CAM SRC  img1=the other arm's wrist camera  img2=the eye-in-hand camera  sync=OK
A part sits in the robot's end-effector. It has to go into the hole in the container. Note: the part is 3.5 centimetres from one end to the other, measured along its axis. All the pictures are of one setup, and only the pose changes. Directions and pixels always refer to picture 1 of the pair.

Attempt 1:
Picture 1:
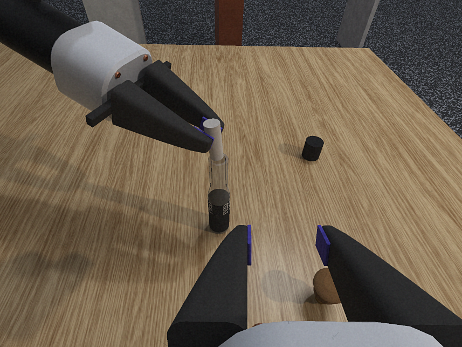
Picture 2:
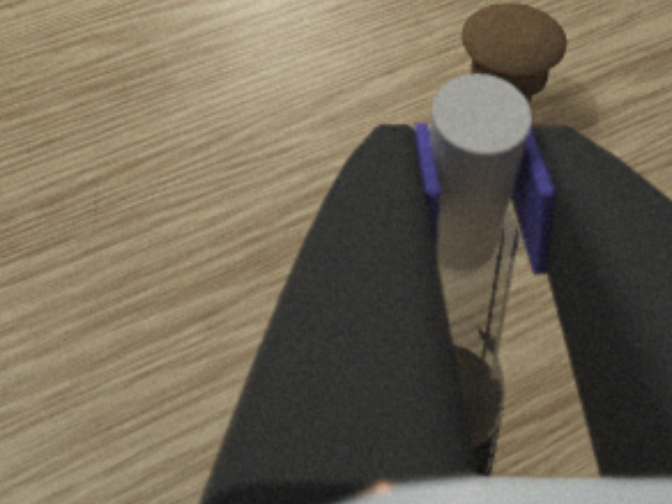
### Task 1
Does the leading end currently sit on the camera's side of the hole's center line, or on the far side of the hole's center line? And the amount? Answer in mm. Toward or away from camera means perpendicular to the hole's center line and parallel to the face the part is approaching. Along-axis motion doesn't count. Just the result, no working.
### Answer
far side, 1.8 mm
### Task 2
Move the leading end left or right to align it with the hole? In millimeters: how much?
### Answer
right, 1.3 mm
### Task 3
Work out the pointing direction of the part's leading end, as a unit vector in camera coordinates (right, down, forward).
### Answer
[0.06, 0.69, 0.72]

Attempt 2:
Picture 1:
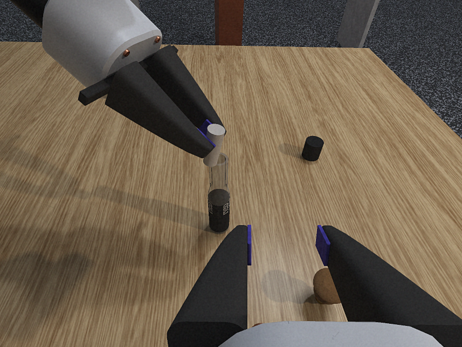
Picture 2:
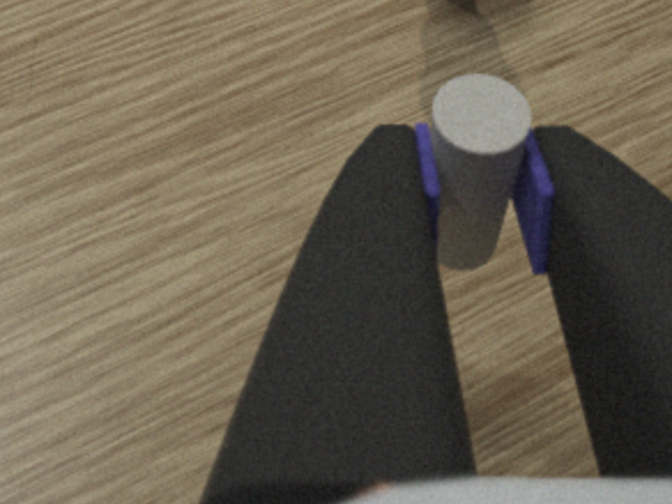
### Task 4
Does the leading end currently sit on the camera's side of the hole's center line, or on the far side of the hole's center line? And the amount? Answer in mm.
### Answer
camera's side, 9.2 mm
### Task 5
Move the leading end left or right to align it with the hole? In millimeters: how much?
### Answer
right, 7.4 mm
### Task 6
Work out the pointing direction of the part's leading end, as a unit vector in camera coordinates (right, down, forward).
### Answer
[-0.22, 0.65, 0.73]

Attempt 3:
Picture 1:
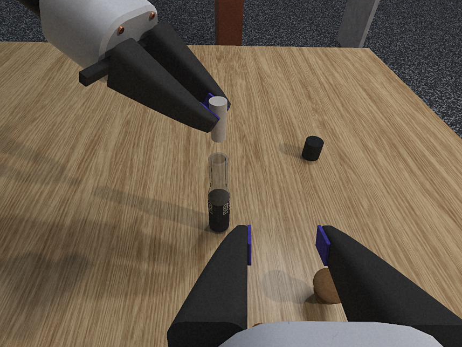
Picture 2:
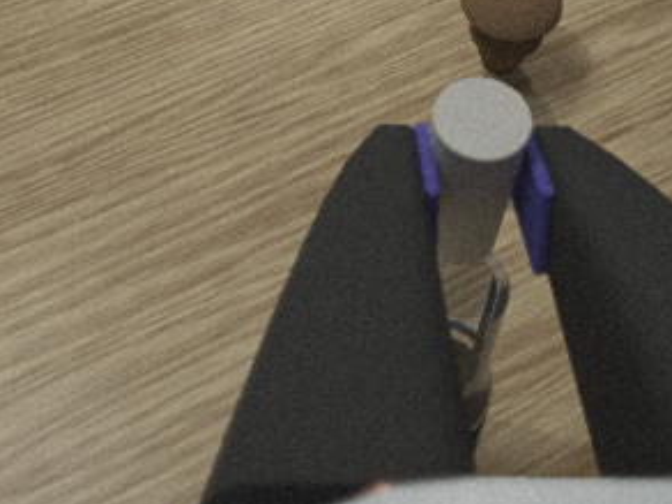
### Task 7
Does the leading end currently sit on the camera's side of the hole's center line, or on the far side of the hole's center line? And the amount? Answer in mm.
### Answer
far side, 2.3 mm
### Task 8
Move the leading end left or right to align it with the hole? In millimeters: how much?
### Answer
left, 0.4 mm
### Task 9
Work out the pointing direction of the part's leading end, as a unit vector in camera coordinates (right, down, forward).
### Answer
[-0.05, 0.66, 0.75]

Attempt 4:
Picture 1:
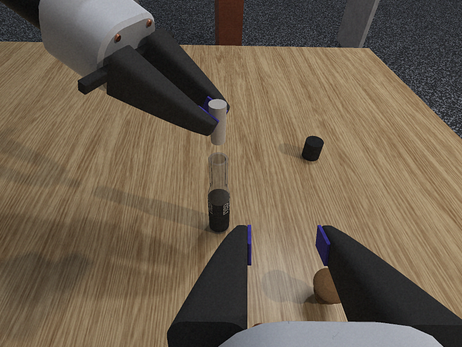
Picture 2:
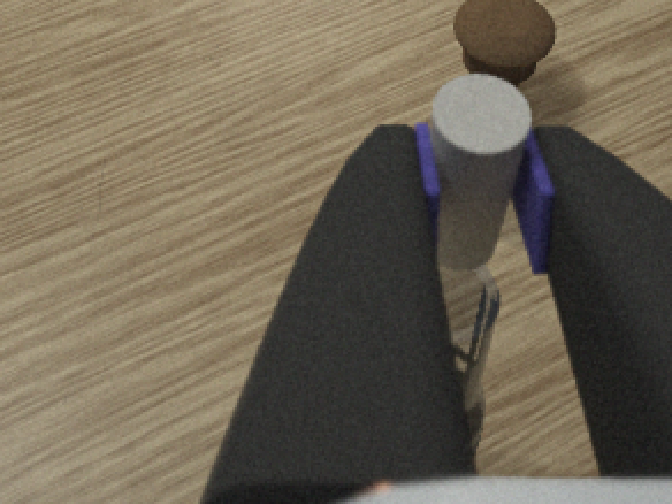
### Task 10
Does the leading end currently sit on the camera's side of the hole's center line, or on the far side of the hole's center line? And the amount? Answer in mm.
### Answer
0.0 mm
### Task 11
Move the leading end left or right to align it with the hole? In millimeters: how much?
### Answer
0.0 mm
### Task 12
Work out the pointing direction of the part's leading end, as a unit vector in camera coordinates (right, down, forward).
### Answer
[-0.05, 0.66, 0.75]

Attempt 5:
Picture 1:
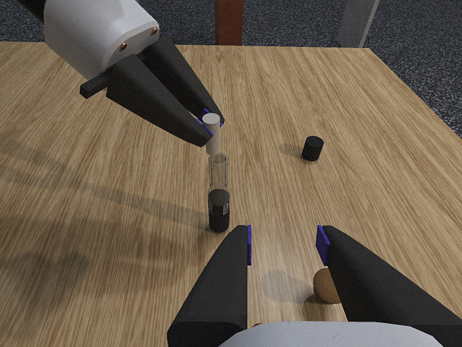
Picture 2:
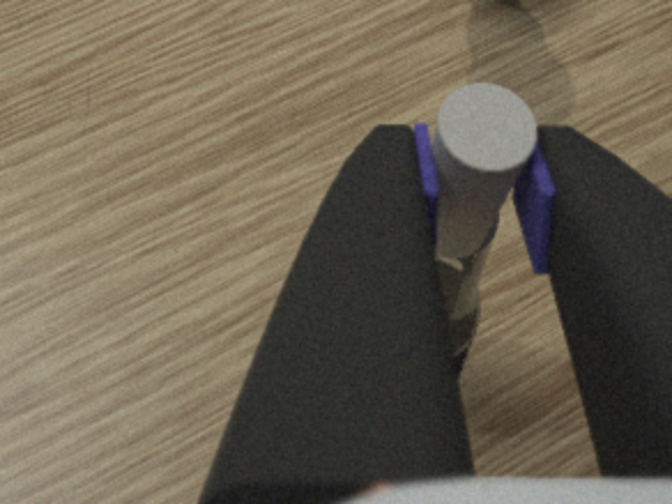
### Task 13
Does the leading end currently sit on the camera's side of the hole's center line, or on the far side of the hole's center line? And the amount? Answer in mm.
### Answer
far side, 3.2 mm
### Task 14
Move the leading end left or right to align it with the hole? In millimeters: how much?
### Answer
right, 4.5 mm
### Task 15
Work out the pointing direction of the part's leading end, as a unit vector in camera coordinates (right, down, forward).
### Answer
[-0.04, 0.62, 0.78]

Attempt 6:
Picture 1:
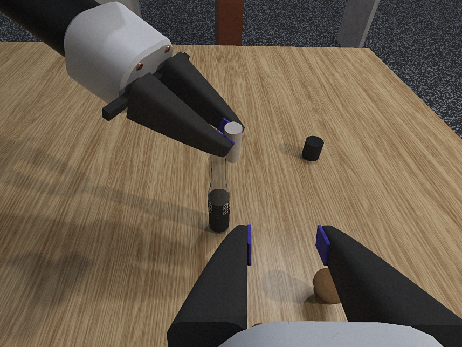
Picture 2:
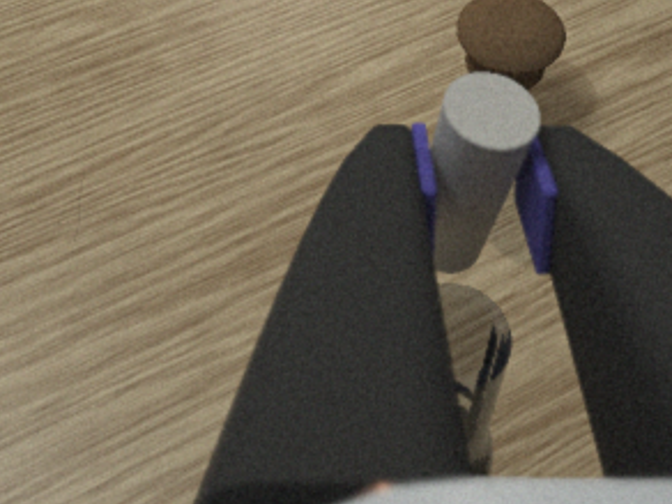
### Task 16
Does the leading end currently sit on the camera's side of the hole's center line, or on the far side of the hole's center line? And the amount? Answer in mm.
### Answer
camera's side, 4.7 mm
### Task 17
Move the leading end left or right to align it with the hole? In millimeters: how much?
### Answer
left, 12.9 mm
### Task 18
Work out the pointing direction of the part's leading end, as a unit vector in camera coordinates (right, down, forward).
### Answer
[-0.04, 0.57, 0.82]
